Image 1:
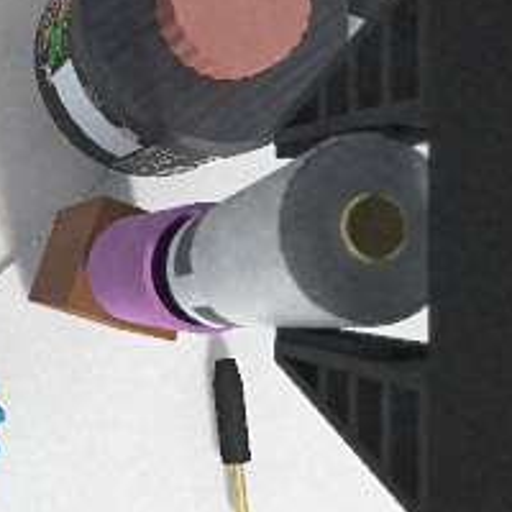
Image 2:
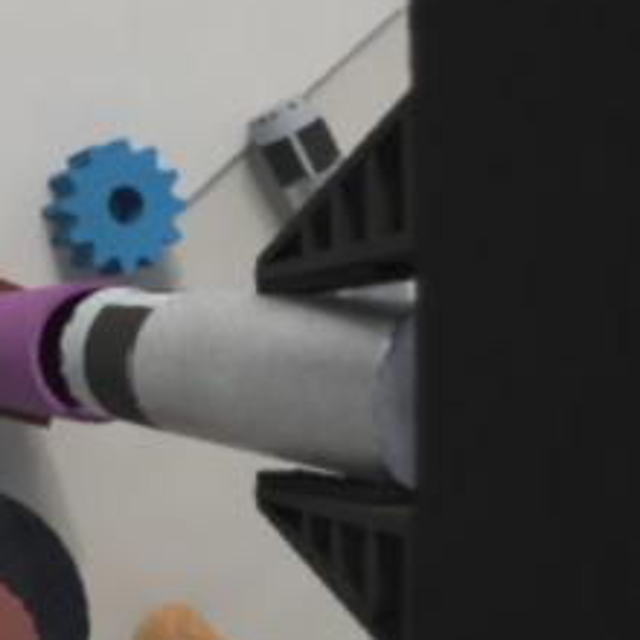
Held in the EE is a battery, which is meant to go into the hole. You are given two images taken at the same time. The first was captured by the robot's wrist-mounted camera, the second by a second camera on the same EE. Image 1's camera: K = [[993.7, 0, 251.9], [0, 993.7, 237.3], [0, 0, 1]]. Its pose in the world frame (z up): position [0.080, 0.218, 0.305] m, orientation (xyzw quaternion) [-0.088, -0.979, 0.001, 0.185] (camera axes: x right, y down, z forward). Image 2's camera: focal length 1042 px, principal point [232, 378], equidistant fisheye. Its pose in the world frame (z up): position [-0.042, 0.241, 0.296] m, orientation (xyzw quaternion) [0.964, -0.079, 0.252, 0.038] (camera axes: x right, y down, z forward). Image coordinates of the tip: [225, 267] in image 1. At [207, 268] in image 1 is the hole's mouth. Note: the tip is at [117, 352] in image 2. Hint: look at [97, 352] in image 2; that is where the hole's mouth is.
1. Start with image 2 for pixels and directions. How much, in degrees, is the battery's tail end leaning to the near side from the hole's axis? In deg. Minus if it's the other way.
-6.9

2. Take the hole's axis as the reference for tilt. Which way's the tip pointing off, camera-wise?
Toward the camera.

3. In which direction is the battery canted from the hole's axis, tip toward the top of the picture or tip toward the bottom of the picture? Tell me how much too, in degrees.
3.1° up

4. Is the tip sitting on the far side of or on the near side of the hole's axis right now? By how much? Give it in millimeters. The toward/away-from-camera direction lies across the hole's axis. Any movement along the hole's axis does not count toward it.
0.3 mm to the near side
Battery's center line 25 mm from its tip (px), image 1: [262, 257]
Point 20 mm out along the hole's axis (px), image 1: [246, 267]
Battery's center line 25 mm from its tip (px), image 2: [205, 365]
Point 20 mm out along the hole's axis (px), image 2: [147, 353]
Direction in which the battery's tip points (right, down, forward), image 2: [-0.59, -0.09, 0.80]
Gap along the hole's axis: 8.9 mm
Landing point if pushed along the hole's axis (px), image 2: [96, 352]
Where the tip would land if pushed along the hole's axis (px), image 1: [209, 268]

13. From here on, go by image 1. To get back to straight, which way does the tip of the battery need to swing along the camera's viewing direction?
Toward the camera

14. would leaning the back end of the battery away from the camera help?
yes

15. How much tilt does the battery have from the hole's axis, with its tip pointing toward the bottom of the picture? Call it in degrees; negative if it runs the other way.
+3.2

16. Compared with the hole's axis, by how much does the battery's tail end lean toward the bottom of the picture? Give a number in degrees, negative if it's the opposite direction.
-3.2
